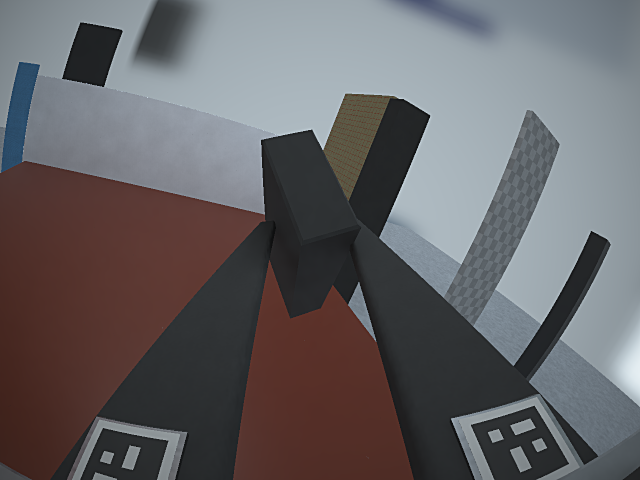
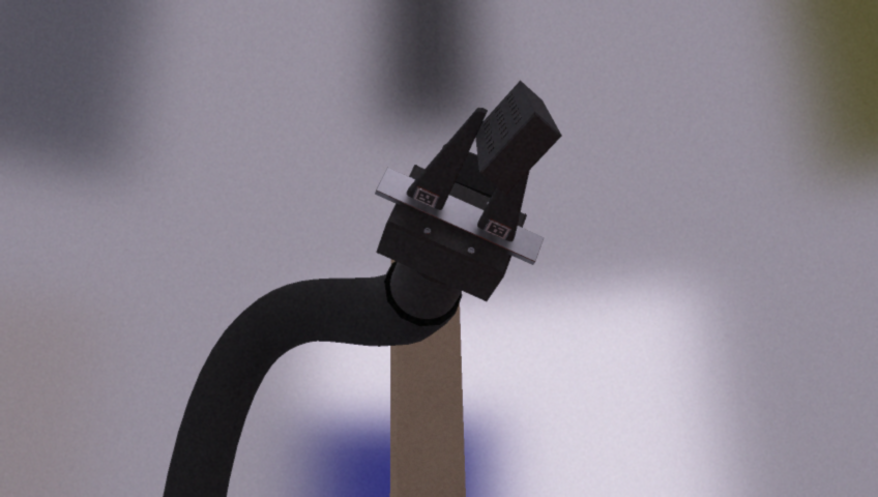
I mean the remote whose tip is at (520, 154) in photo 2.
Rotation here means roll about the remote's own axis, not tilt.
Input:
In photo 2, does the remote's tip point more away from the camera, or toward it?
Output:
toward

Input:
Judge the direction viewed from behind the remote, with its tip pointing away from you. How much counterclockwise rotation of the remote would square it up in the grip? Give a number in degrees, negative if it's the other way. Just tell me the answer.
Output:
-17.9
